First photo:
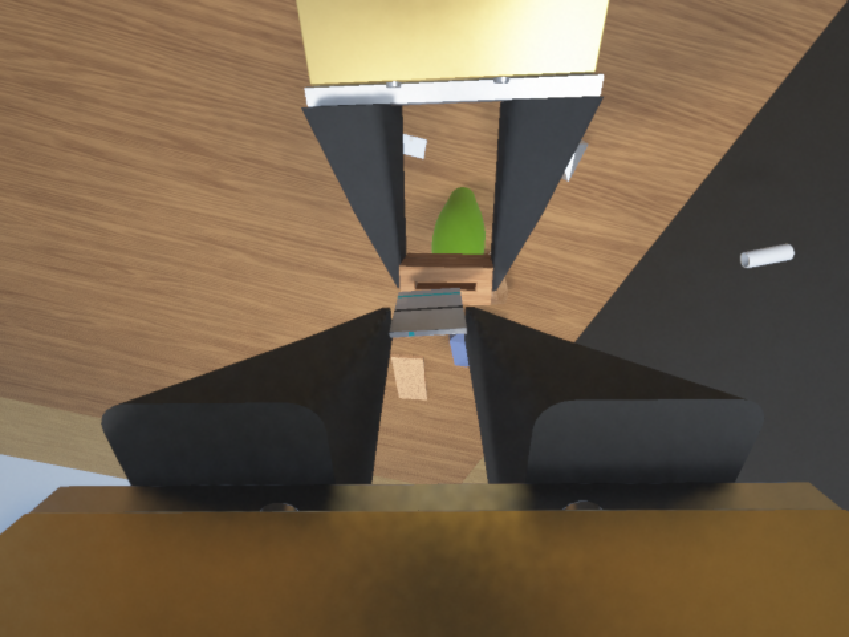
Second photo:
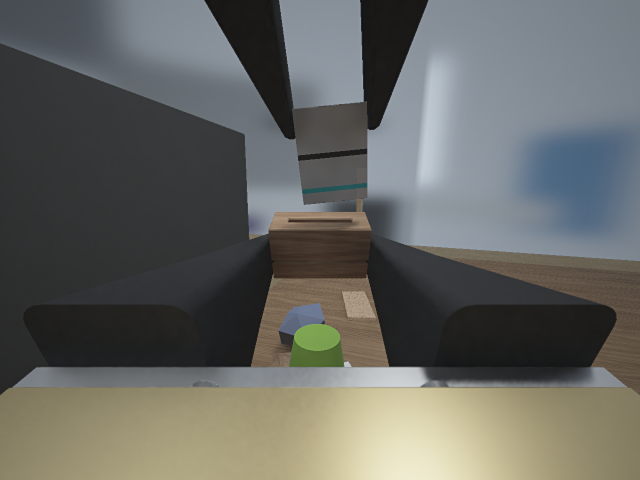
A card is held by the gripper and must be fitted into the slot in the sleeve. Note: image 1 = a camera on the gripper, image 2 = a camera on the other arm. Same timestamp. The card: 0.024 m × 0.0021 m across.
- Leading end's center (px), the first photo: (429, 292)
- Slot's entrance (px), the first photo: (445, 286)
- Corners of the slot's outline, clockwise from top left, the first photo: (415, 281), (476, 283), (475, 290), (415, 289)
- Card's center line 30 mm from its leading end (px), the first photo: (427, 329)
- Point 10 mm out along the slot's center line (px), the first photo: (443, 295)
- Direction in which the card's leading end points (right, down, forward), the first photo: [0.03, -0.47, 0.88]
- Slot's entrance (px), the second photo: (320, 220)
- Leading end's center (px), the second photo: (335, 200)
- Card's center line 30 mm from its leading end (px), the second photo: (329, 112)
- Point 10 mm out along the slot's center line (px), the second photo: (320, 196)
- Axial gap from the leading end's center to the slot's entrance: 8.2 mm
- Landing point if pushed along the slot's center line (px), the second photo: (334, 220)
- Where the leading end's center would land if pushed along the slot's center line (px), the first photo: (431, 285)
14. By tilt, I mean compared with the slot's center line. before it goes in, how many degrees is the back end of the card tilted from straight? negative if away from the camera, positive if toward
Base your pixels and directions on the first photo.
-2°
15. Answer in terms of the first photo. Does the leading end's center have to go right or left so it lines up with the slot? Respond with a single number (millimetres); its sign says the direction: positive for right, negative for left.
5.7
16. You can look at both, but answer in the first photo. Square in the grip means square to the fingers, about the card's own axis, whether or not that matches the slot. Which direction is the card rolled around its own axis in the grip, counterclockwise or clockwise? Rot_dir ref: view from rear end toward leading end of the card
Counterclockwise
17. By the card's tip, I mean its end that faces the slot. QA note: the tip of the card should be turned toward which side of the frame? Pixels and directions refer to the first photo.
Right
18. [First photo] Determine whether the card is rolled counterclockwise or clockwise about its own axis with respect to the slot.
Counterclockwise
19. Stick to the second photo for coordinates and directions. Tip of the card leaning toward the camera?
Yes
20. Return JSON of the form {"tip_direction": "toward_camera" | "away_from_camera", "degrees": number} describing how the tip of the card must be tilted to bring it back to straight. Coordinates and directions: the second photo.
{"tip_direction": "away_from_camera", "degrees": 3}
